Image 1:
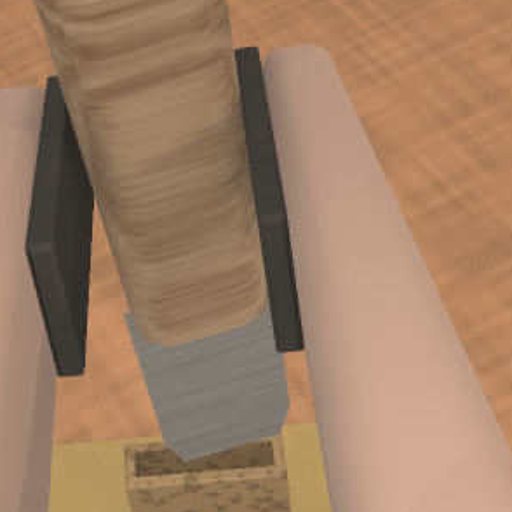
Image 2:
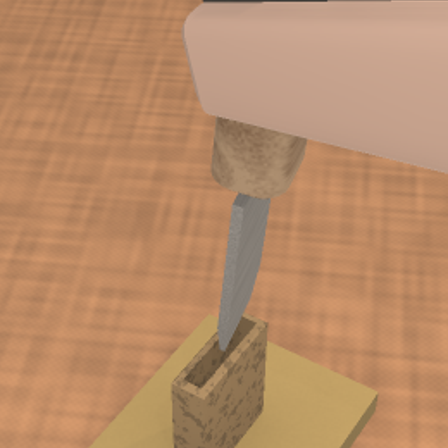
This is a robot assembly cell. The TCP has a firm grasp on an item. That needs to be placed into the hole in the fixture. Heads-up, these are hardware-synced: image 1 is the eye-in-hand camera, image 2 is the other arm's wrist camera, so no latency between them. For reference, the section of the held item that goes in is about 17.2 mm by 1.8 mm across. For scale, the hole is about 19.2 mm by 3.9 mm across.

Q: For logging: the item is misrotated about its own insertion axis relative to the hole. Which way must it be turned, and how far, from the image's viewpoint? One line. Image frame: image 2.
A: clockwise 12 degrees

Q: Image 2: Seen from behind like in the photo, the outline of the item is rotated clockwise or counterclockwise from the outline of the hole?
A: counterclockwise

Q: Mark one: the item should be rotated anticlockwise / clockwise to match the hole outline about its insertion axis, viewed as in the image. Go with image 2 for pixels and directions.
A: clockwise

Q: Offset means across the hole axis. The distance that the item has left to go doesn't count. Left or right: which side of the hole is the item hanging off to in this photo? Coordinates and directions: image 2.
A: right

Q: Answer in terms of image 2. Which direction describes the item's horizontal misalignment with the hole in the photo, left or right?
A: Right

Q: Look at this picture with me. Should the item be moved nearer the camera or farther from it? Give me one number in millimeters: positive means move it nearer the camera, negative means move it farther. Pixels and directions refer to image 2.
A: +3.2 mm

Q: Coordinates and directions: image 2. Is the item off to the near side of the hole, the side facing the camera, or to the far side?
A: far

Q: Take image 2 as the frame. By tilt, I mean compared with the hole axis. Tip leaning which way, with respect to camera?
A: Away from the camera.

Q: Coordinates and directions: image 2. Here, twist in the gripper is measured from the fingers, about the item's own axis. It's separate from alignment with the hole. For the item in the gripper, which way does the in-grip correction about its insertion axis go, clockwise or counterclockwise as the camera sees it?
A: clockwise

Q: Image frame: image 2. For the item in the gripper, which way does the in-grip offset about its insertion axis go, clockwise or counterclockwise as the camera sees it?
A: counterclockwise

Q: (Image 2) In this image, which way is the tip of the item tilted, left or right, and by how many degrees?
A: Left, 4 degrees

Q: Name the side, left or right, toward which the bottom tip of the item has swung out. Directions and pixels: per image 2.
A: left

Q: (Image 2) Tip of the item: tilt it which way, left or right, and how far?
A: 4° to the right
